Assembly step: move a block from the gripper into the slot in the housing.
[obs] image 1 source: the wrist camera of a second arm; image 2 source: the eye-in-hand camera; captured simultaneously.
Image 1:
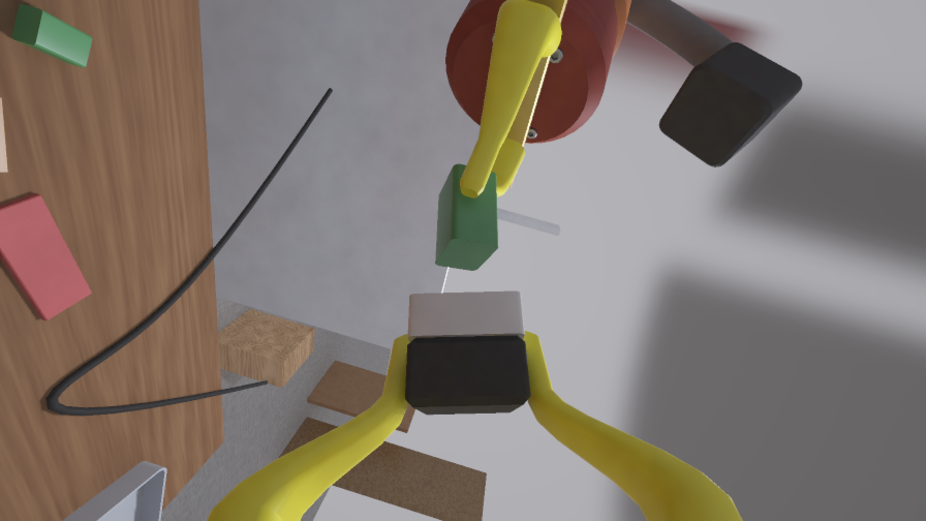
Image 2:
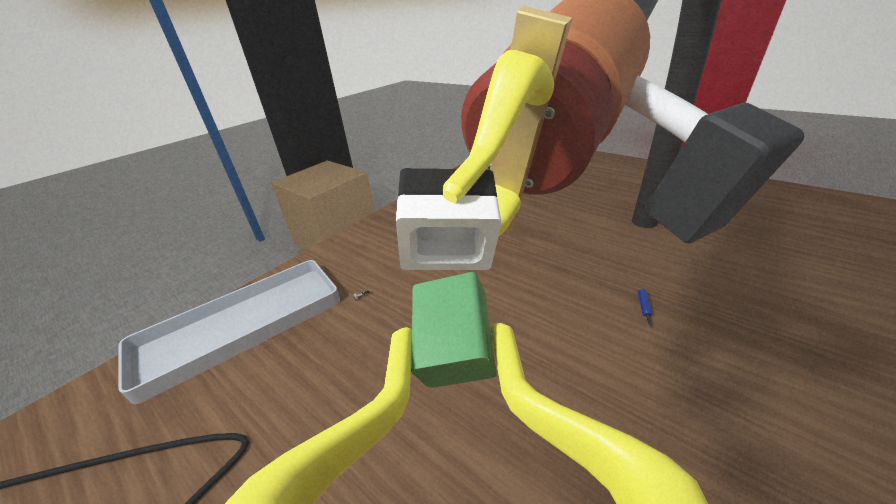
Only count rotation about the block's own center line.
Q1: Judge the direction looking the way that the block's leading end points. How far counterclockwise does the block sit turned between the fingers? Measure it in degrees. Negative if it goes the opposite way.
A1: 16

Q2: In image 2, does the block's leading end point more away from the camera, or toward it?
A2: away

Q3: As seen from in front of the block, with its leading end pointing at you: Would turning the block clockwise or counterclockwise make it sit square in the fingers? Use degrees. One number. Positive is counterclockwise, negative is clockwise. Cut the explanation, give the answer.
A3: 16
